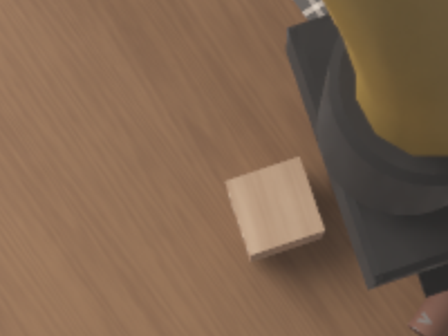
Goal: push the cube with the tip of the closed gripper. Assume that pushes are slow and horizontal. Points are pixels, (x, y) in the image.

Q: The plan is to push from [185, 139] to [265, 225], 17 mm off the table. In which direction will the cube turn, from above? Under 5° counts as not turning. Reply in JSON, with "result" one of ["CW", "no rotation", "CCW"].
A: {"result": "CCW"}
